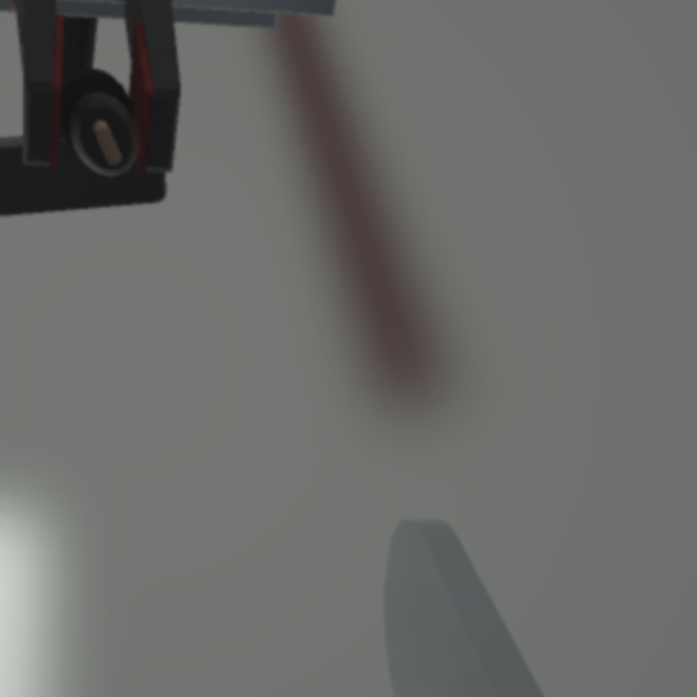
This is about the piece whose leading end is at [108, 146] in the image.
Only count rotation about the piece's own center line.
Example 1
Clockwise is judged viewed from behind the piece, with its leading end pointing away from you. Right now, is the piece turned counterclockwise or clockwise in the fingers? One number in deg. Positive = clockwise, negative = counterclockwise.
28
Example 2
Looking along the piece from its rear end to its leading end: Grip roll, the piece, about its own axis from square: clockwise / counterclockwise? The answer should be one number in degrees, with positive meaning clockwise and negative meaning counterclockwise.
28
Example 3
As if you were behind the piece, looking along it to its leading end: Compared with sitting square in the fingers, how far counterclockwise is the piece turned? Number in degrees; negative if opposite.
-28
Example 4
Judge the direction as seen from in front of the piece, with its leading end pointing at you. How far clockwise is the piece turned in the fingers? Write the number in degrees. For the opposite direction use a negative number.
-28
